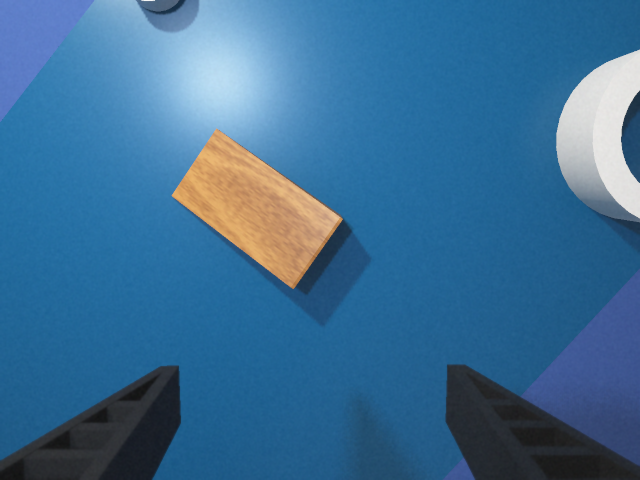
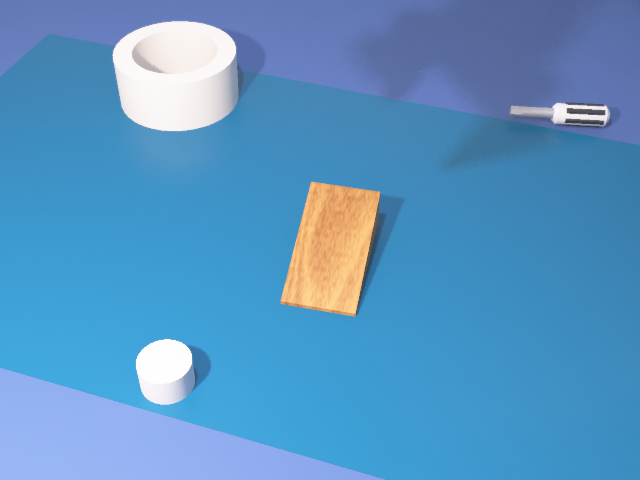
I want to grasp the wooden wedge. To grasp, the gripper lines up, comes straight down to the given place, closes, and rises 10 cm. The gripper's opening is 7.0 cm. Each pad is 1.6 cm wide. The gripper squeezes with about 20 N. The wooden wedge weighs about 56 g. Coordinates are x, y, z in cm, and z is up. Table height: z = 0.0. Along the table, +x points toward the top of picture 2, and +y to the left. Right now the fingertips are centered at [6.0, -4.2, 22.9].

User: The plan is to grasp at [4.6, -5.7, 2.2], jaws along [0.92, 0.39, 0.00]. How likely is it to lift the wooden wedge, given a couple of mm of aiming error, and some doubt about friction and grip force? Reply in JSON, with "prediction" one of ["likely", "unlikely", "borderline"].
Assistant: {"prediction": "unlikely"}
